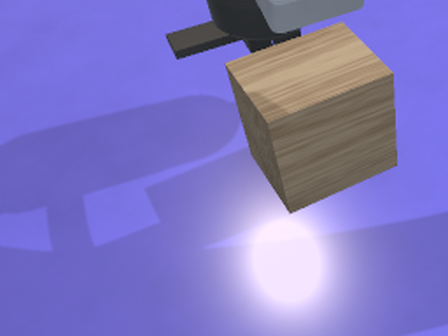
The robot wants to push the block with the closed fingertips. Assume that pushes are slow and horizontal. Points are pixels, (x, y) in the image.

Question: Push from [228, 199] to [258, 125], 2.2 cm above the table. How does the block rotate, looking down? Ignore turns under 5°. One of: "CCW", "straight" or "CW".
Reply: CW
